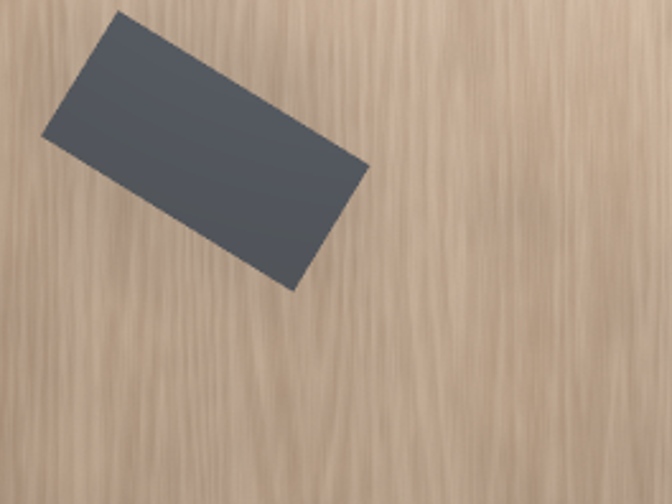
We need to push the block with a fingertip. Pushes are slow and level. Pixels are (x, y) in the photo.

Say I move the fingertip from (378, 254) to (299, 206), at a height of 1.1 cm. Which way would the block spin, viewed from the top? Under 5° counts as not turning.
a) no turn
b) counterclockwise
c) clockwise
a
